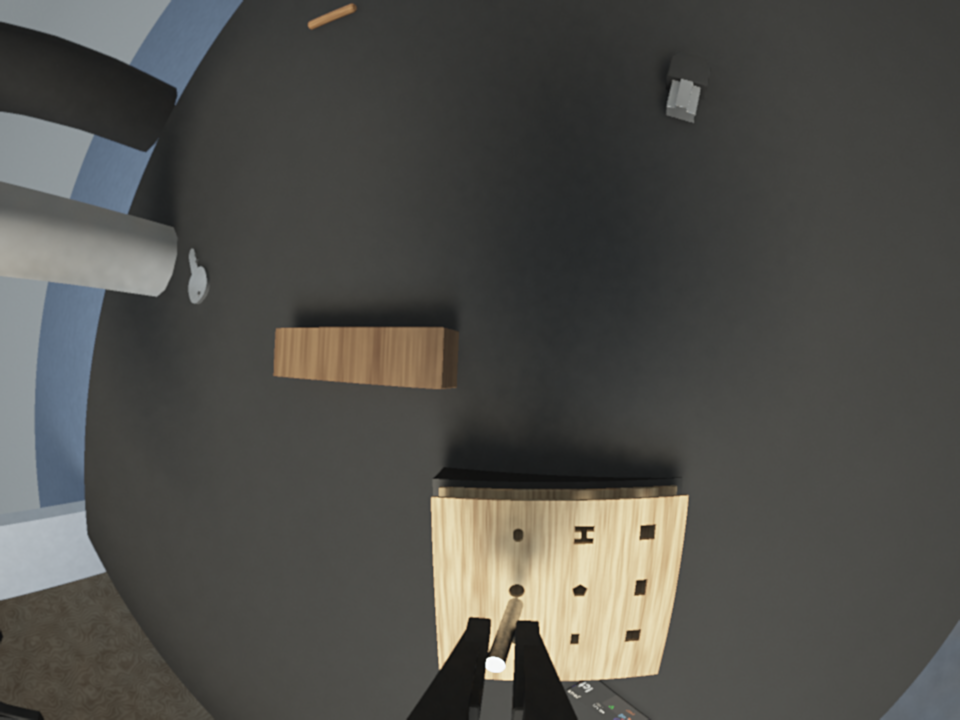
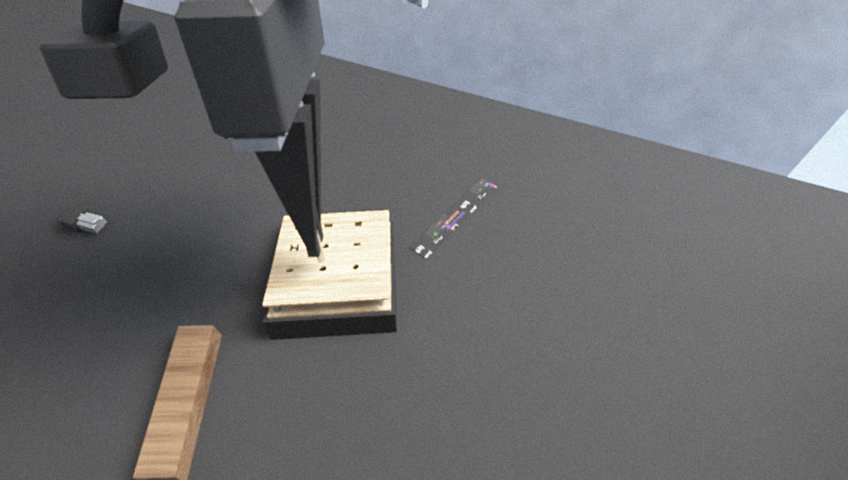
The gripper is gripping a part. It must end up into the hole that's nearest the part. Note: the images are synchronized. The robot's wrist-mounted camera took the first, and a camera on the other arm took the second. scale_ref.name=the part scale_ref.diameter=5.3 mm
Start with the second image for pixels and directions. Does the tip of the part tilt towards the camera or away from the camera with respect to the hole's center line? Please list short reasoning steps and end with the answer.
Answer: Tip at (321, 259)
10 mm back along its center line: (318, 250)
If it were straight, that would be at (318, 248)
The difference has a component of 1.2 px towards the camera
At about 1.07 px/mm, that's 1.2 / 1.07 = 1.1 mm
Its rear end leans asin(1.1 / 10) = 6° that way, so its tip points away from the camera
Answer: Away
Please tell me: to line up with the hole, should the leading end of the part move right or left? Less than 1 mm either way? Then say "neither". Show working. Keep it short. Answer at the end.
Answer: Tip at (321, 259), hole at (322, 268)
Gap along the axis ≈ 7.9 mm
Pushed straight in, it lands at (323, 268)
Its miss has a component of 1.0 px right
Scale that way ≈ 1.56 px/mm
Offset = 1.0 / 1.56 = 0.6 mm
Answer: neither
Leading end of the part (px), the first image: (515, 604)
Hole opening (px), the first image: (516, 590)
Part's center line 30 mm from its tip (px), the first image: (496, 659)
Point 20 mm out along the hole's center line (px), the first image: (513, 623)
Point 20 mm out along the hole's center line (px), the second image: (317, 246)
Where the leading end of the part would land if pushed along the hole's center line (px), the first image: (516, 592)
